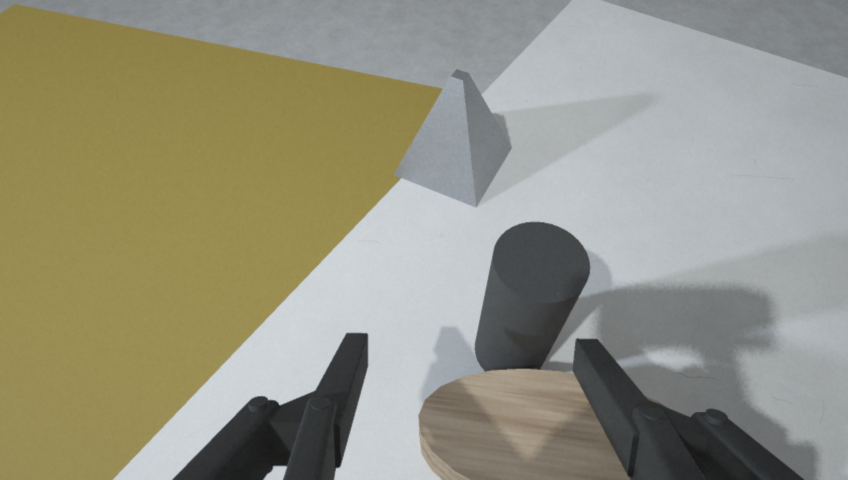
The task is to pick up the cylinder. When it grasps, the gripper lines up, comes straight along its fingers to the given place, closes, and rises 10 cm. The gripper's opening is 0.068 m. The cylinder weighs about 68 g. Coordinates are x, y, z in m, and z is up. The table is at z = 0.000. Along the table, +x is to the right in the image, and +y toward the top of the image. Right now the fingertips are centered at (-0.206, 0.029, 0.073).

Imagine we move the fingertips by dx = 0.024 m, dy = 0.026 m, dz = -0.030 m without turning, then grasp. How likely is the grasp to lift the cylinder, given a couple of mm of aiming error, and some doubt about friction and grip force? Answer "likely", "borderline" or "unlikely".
likely

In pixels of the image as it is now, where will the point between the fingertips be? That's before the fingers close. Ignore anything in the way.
(519, 320)

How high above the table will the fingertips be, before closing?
0.043 m
